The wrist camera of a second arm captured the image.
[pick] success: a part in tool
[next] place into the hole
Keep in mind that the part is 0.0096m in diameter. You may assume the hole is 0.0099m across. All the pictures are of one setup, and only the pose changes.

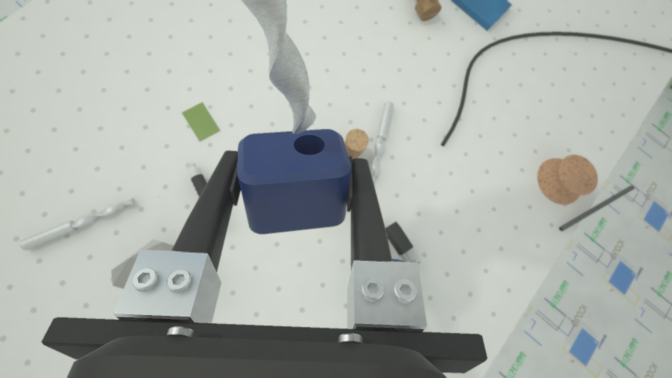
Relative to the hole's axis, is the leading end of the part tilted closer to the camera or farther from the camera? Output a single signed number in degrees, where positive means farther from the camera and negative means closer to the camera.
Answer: +16

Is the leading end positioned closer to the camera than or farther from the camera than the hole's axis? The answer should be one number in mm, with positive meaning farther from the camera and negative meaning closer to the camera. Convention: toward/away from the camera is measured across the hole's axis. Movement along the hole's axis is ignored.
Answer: -1

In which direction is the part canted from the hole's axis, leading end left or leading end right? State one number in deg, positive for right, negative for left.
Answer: +11

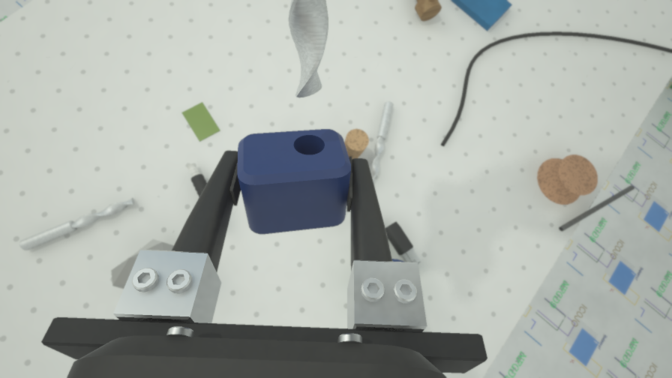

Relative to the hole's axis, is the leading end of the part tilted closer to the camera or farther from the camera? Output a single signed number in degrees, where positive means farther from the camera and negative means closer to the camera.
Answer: 0

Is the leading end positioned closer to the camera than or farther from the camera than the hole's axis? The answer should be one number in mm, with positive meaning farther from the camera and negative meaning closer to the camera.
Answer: 0

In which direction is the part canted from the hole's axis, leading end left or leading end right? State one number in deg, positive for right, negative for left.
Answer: 0

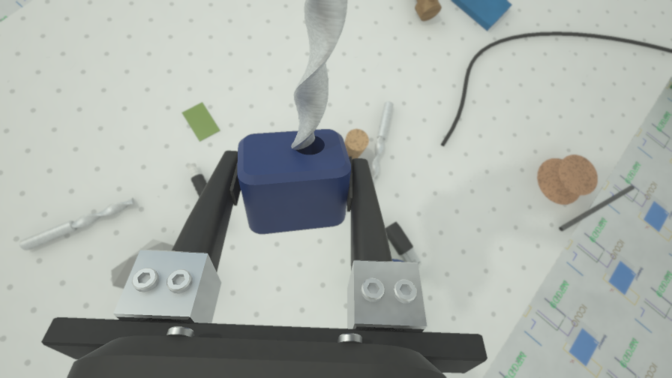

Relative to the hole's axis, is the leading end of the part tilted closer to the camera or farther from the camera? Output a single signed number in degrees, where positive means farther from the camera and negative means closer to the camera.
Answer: +6

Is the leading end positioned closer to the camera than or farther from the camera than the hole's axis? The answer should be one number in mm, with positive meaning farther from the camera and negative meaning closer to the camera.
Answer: 0

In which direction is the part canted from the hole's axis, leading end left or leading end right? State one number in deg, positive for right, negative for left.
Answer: -8

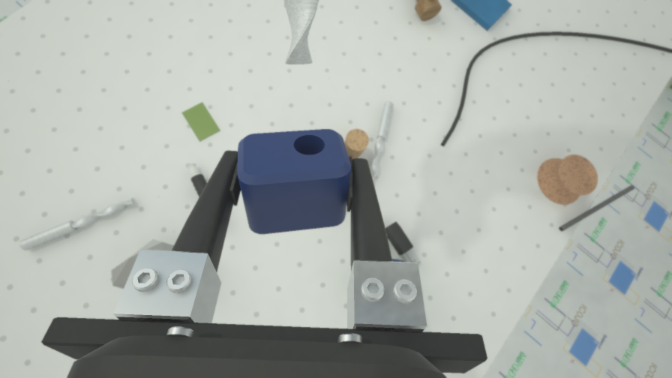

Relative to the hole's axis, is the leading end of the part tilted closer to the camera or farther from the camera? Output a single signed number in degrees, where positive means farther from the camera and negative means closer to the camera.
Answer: -19

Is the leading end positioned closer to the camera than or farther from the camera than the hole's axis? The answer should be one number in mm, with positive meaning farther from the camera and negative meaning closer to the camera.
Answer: +4

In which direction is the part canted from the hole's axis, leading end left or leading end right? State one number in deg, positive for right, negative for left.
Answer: -3

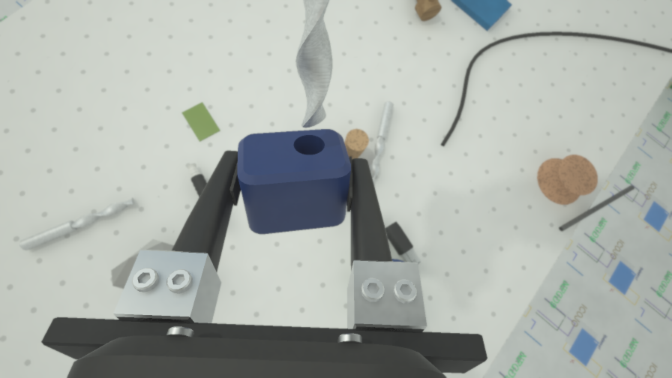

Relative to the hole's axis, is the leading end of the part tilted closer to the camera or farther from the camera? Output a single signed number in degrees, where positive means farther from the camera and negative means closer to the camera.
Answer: +2

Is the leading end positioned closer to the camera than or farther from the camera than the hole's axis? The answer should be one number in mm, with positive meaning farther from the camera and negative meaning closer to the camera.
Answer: 0

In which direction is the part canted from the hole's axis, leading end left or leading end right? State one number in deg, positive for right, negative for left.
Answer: 0

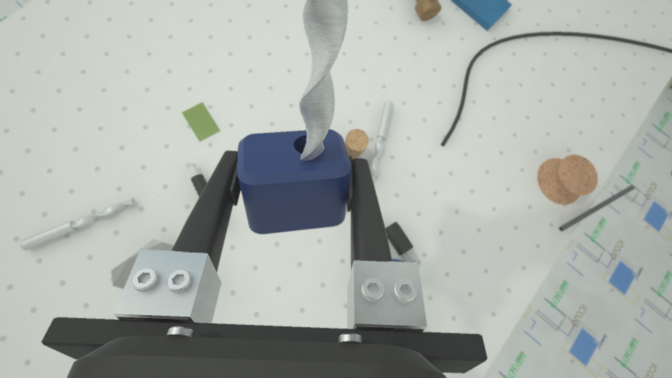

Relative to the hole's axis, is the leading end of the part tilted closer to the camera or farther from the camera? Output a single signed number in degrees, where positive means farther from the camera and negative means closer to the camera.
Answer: +6

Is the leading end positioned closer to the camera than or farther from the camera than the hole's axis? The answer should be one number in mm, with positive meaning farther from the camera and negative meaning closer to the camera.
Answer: -5

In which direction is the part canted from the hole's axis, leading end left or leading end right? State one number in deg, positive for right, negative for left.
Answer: -3

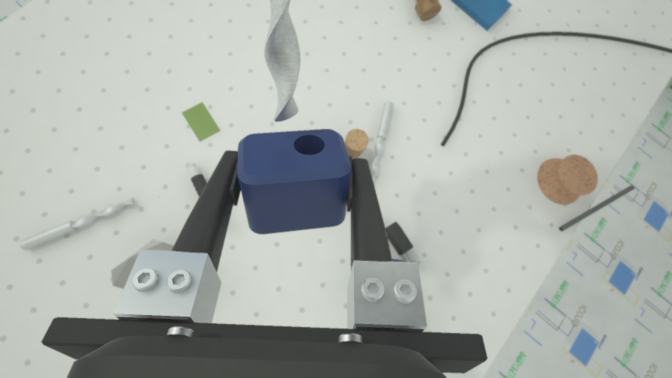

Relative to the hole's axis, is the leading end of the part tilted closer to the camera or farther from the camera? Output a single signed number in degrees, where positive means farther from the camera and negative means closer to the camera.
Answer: 0

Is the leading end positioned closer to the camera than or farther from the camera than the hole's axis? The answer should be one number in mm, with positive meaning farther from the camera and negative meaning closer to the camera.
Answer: +4

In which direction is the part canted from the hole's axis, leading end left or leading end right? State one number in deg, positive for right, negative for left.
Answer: 0
